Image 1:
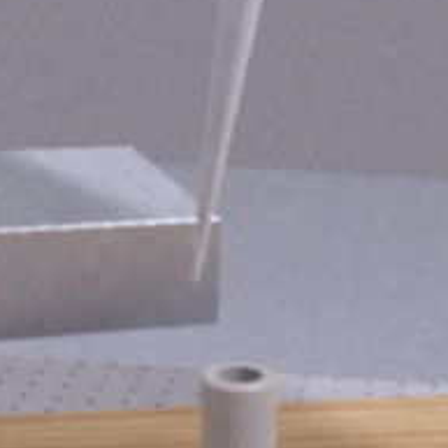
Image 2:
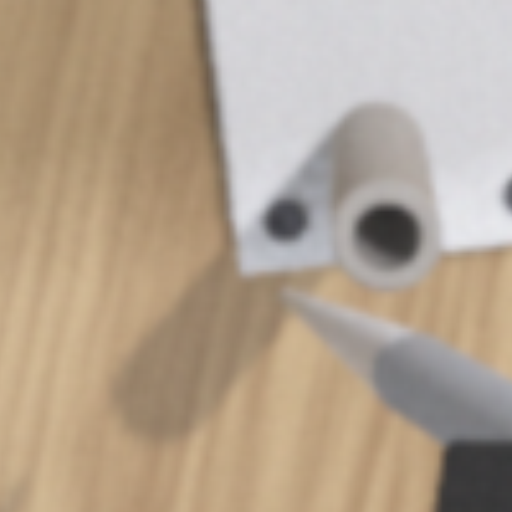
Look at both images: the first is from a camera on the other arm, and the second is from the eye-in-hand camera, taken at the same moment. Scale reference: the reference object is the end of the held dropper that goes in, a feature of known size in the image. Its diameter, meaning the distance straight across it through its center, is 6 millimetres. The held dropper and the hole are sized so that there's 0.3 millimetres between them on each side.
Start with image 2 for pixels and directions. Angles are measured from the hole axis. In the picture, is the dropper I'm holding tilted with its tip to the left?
Yes
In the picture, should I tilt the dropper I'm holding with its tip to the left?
No
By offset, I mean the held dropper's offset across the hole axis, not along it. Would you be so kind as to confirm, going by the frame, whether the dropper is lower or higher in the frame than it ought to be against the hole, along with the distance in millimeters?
Lower, 3.2 mm
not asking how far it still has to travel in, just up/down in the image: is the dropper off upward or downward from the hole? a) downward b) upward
a
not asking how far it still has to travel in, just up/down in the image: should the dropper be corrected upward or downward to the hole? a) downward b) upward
b
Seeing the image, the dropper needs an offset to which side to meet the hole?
The right
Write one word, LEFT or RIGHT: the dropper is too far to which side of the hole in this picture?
LEFT
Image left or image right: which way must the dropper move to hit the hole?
Image right
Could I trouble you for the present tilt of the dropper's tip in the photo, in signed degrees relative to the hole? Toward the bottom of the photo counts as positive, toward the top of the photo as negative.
+4°
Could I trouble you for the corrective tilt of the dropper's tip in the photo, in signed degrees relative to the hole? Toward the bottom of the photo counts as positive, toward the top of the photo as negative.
-4°
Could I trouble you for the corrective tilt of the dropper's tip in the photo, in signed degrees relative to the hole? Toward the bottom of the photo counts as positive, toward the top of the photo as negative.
-4°
